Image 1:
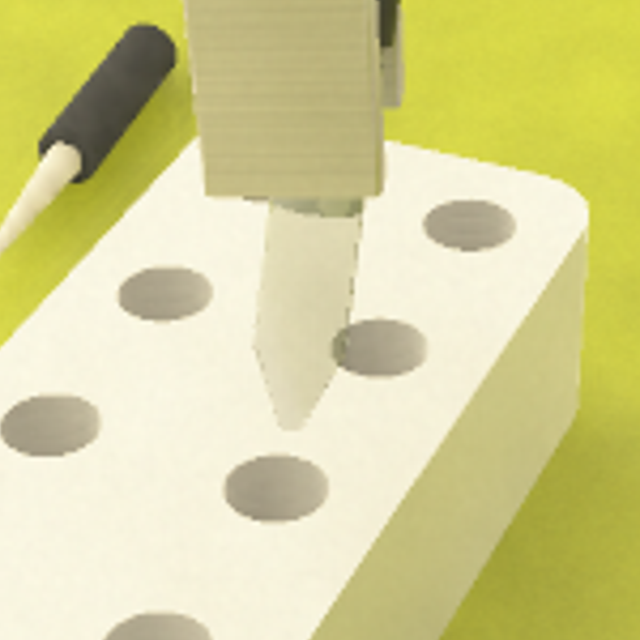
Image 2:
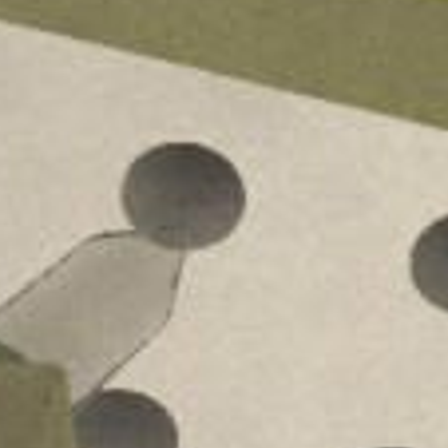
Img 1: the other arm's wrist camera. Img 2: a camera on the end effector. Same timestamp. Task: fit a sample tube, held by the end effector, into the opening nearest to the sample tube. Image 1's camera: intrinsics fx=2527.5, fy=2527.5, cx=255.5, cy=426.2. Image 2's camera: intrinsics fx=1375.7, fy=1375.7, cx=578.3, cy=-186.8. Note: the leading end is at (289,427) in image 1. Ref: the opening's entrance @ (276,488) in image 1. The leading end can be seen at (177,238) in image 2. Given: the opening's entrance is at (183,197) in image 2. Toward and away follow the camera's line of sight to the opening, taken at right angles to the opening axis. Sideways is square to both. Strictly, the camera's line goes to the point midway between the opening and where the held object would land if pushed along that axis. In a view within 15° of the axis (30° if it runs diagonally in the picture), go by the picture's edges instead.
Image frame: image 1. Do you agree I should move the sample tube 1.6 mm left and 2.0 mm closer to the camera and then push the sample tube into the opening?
Not yet. That move goes the wrong way. Swing the sample tube's tail end 8 degrees left and 18 degrees closer to the camera, pivoting on its leading end. Shift the sample tube 1.6 mm left and 2.0 mm farther from the camera. Then guide it straight in.
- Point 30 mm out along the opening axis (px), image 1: (268,261)
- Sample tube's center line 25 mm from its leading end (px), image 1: (317,201)
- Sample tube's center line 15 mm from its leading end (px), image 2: (73,328)
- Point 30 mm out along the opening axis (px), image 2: (97,415)
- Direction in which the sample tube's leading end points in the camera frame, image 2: [0.26, -0.17, 0.95]
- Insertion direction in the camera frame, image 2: [-0.06, -0.27, 0.96]
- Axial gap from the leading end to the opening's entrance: 9.9 mm
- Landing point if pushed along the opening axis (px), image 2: (200,178)
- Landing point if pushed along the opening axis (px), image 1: (291,499)

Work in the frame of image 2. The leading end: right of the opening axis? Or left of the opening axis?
Right

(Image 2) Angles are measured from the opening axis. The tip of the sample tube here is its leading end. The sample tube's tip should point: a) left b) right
a

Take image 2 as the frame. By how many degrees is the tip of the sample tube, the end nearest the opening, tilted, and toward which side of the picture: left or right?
19° to the right
